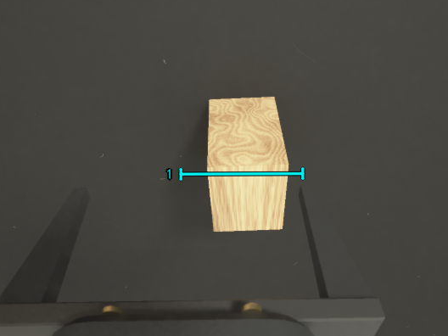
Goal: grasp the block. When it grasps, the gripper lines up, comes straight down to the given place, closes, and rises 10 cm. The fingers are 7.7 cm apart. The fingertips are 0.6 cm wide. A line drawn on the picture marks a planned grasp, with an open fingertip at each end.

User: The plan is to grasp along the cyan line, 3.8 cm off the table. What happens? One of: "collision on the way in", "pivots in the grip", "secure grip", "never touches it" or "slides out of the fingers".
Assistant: secure grip
